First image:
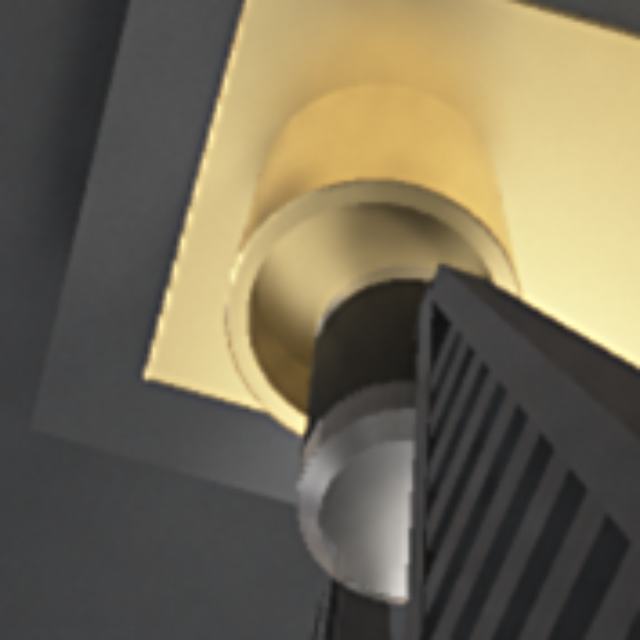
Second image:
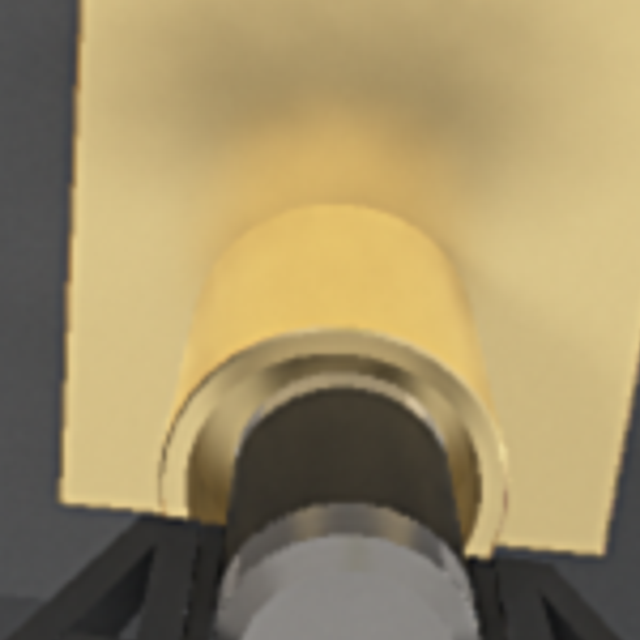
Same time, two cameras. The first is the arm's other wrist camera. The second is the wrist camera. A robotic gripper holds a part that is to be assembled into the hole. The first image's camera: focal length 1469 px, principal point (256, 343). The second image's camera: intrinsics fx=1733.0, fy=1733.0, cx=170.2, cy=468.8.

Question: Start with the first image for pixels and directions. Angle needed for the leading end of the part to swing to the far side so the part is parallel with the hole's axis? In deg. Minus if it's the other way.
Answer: +0.5
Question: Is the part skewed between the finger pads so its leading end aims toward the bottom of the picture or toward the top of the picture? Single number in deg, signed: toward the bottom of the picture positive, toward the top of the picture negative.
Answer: -0.4
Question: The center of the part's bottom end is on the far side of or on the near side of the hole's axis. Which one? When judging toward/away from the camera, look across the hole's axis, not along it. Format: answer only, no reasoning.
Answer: Far side
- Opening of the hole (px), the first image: (372, 322)
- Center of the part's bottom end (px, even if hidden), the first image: (405, 342)
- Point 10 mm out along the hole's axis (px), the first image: (371, 359)
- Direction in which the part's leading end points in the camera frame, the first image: [0.08, -0.41, 0.91]
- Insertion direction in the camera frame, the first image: [0.09, -0.40, 0.91]
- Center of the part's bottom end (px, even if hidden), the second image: (340, 465)
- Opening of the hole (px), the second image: (332, 492)
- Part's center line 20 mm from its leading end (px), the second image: (342, 560)
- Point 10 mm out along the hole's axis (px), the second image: (332, 538)
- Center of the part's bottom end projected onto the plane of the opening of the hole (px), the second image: (339, 455)
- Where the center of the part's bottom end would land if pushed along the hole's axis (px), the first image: (405, 335)
